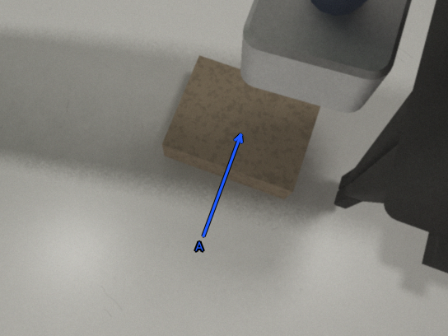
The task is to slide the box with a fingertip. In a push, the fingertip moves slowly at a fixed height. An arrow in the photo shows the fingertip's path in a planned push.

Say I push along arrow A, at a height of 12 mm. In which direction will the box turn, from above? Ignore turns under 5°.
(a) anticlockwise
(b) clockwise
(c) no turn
c
